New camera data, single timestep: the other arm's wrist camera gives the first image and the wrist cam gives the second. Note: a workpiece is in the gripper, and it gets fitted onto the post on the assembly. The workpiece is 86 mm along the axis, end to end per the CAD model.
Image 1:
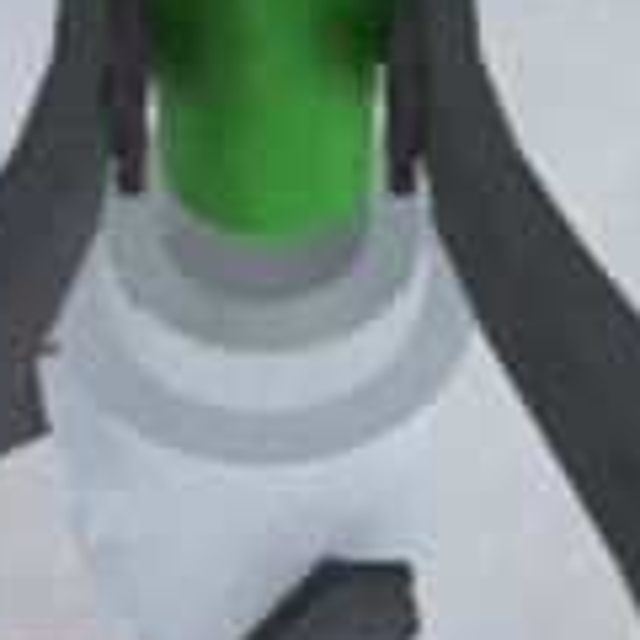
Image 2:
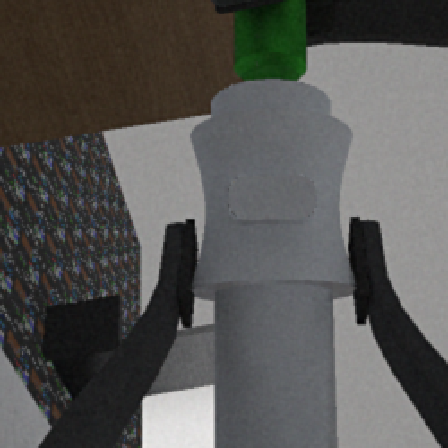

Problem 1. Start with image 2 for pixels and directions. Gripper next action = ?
It's lined up and straight, so push it straight on.
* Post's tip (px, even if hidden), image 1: [264, 164]
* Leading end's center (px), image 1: [263, 214]
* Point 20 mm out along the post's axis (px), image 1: [262, 308]
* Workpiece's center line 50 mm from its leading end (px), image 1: [258, 519]
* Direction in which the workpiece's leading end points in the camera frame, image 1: [0.01, -0.67, -0.74]
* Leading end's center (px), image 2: [271, 104]
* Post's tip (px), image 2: [270, 77]
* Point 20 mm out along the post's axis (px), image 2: [271, 160]
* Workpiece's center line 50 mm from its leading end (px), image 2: [274, 322]
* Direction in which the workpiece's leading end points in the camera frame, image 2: [-0.02, -0.98, 0.20]
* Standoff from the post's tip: 7 mm
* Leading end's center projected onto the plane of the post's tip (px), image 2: [270, 77]
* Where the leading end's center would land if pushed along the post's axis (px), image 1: [264, 164]
